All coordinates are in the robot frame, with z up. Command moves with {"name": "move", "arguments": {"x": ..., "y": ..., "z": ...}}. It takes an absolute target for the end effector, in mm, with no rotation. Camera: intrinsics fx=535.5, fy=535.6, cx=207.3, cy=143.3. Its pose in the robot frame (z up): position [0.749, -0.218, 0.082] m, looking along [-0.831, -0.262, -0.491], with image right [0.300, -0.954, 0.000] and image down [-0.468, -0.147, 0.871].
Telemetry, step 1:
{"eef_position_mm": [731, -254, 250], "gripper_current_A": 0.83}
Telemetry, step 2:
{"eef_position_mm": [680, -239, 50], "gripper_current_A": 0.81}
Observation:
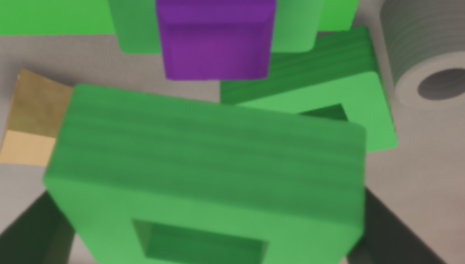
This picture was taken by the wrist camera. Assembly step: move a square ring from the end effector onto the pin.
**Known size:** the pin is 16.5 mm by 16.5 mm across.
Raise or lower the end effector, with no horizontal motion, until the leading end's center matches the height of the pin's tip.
{"name": "move", "arguments": {"x": 680, "y": -239, "z": 36}}
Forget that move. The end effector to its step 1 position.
{"name": "move", "arguments": {"x": 731, "y": -254, "z": 250}}
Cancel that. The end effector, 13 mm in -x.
{"name": "move", "arguments": {"x": 667, "y": -239, "z": 50}}
